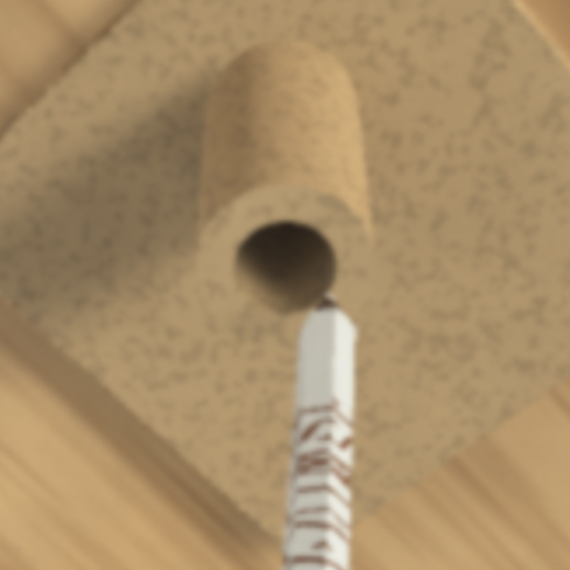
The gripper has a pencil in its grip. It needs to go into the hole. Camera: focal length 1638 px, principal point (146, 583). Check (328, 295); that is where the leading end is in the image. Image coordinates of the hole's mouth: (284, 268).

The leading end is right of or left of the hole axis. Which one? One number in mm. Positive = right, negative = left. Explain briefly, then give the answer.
Leading end at (328, 295), hole at (284, 268)
Gap along the axis ≈ 4.0 mm
Pushed straight in, it lands at (328, 281)
Its miss has a component of 42.5 px right
Scale that way ≈ 7.47 px/mm
Offset = 42.5 / 7.47 = 5.7 mm
Answer: 5.7

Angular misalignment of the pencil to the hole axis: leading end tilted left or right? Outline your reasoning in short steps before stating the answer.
Leading end at (328, 295)
50 mm back along its center line: (317, 522)
If it were straight, that would be at (342, 516)
The difference has a component of 25.5 px left
At about 9.21 px/mm, that's 25.5 / 9.21 = 2.8 mm
Its back end leans asin(2.8 / 50) = 3° that way, so its leading end points right
Answer: right

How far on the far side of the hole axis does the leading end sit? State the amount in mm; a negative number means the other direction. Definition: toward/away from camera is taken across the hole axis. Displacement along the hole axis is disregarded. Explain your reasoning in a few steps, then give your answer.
Leading end at (328, 295), hole at (284, 268)
Gap along the axis ≈ 4.0 mm
Pushed straight in, it lands at (328, 281)
Its miss has a component of 15.5 px away from the camera
Scale that way ≈ 6.69 px/mm
Offset = 15.5 / 6.69 = 2.3 mm
Answer: 2.3
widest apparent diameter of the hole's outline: 104 px
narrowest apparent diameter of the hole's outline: 93 px
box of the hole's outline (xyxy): [233, 220, 337, 314]
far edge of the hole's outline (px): (287, 314)
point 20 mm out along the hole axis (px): (286, 343)
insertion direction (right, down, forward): [0.06, -0.62, 0.78]
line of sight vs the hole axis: 27°
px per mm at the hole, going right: 7.5
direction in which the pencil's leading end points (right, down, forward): [0.11, -0.63, 0.77]
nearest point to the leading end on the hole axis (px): (285, 282)
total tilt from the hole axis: 3°
